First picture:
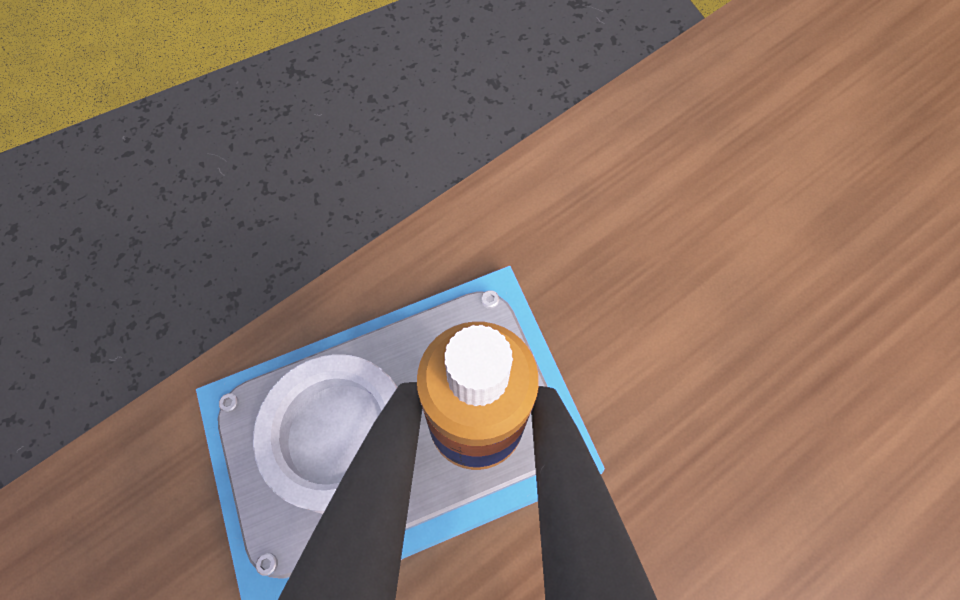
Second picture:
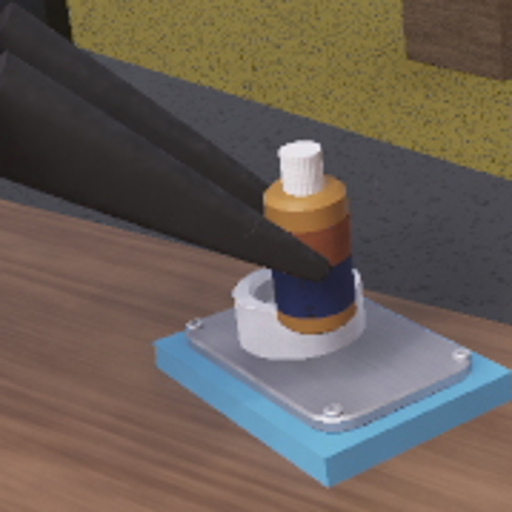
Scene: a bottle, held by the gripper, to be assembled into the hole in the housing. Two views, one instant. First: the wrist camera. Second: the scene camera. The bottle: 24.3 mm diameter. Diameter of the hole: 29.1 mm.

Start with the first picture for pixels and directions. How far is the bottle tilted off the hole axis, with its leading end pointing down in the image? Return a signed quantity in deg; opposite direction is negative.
0
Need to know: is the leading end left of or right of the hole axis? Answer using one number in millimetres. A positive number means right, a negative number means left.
40.6
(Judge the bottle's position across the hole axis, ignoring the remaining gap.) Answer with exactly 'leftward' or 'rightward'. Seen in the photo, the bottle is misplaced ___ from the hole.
rightward
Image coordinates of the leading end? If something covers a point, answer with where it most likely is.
x=476, y=423
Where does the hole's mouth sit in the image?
x=329, y=428
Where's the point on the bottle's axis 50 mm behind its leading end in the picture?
x=478, y=367
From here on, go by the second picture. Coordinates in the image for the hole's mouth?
x=297, y=284
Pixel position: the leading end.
x=317, y=317
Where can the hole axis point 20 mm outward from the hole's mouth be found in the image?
x=290, y=228
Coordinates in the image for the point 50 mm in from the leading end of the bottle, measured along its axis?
x=302, y=169
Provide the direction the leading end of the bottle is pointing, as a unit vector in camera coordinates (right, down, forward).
[0.03, 0.92, 0.40]
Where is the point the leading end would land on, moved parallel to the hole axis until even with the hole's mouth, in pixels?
x=319, y=333
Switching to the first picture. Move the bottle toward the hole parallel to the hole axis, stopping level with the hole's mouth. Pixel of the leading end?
x=478, y=427
